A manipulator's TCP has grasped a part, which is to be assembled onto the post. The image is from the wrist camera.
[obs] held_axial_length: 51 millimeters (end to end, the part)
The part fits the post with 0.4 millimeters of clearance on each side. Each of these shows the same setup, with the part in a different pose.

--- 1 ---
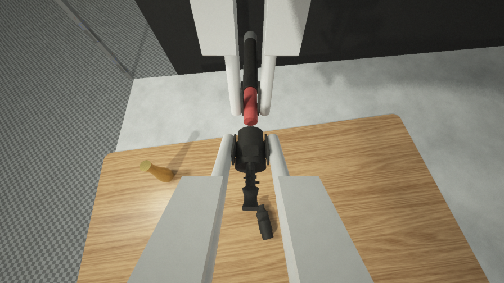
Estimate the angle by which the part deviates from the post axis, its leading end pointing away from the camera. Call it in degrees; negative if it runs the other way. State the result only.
0
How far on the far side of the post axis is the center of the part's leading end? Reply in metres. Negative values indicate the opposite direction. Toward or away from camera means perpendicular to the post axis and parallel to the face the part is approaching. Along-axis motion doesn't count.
0.000
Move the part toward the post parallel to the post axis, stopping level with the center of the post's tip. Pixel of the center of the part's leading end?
(250, 121)
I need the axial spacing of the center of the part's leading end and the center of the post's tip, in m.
0.010 m

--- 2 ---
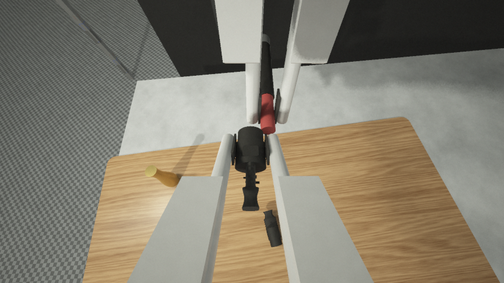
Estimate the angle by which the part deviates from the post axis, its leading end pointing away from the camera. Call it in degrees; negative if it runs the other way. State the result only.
0
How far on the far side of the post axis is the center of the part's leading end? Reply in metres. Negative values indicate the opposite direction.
0.002
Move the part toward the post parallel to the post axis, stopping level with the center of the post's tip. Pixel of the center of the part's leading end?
(250, 132)
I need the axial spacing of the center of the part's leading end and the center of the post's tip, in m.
0.000 m

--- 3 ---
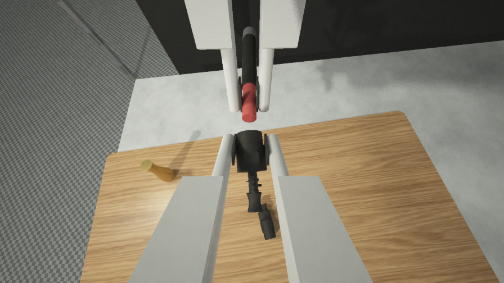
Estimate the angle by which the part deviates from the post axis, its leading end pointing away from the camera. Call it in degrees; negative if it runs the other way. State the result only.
-16
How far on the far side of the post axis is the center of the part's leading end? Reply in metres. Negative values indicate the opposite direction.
0.003
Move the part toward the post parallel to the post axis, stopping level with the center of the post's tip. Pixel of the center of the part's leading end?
(249, 120)
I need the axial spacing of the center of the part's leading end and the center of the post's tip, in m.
0.011 m

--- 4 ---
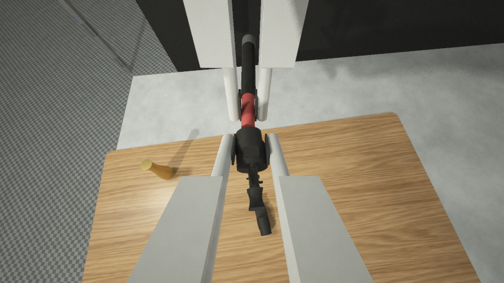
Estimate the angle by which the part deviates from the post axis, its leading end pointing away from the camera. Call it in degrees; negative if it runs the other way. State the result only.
0
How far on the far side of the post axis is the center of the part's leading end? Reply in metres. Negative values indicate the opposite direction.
-0.006
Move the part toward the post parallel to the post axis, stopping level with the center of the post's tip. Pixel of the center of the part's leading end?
(248, 123)
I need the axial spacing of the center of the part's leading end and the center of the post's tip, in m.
0.008 m
